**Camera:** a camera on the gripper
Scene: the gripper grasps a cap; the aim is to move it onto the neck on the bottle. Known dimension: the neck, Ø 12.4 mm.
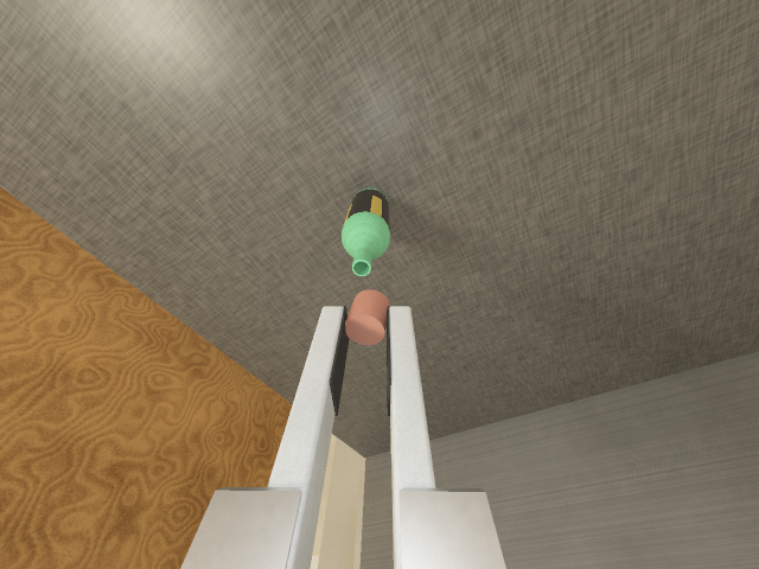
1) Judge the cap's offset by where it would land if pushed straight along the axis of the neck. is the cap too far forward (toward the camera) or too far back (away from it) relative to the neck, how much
too far forward, 2.4 mm

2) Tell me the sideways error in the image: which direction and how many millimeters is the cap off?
Right, 8.1 mm

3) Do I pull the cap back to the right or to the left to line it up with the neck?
left

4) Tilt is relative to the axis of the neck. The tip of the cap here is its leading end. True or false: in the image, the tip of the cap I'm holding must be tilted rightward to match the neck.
False

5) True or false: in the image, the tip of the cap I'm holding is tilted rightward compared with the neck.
True

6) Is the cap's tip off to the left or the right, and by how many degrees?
The right, 8.3°
